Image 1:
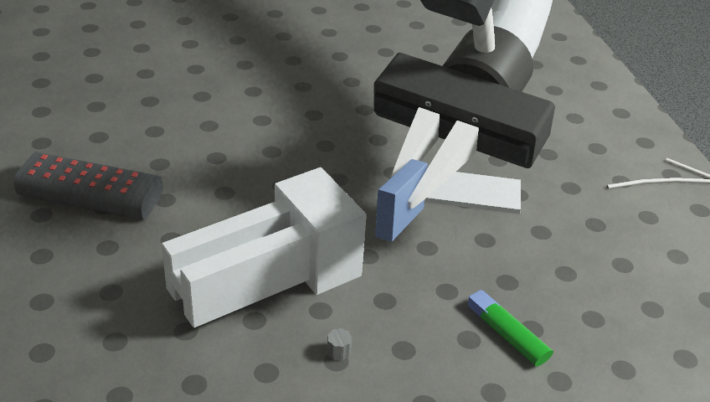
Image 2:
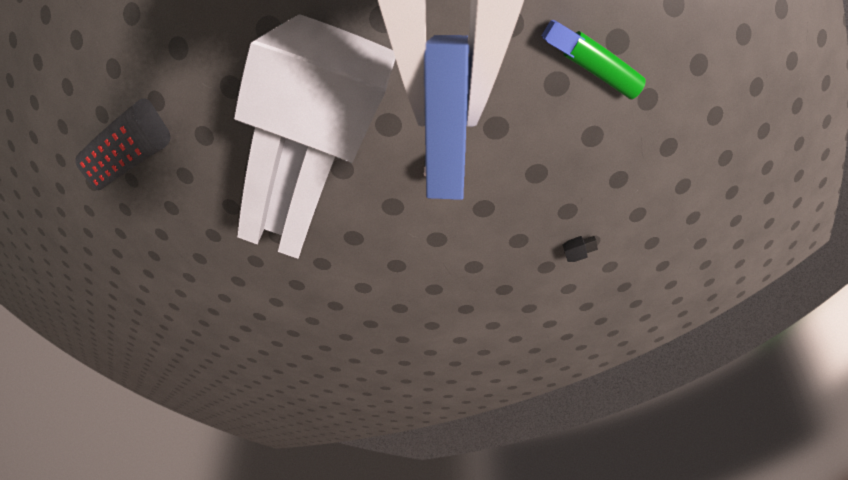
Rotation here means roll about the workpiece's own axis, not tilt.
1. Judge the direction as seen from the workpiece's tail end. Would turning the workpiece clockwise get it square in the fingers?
no
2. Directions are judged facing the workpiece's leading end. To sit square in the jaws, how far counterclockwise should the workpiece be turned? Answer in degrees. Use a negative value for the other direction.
-5
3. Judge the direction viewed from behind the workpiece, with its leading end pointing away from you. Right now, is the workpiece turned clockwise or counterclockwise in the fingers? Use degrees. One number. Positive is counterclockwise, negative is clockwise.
-5
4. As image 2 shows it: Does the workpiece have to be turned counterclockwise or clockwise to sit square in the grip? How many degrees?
5 deg counterclockwise
